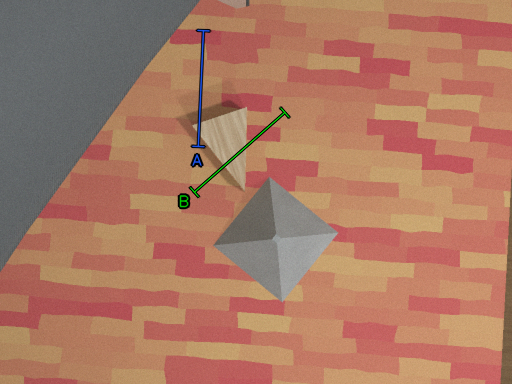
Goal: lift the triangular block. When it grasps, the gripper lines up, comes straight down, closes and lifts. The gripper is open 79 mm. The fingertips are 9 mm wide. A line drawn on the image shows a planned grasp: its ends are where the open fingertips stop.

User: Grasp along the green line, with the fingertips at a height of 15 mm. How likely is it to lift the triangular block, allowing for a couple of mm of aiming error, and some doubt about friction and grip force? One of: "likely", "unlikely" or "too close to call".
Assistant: likely
